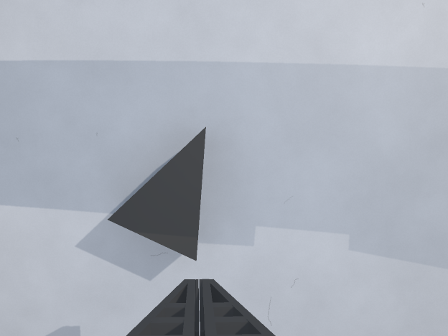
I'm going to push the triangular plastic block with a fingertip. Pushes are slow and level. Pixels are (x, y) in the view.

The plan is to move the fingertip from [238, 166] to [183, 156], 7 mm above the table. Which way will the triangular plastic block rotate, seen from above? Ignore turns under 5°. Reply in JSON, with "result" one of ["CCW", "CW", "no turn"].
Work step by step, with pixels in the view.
In the view, it goes mostly left.
The center of mass is at [172, 199].
The push's line passes above the center of mass.
Pushing left, above the center of mass, turns it counterclockwise.
Answer: {"result": "CCW"}
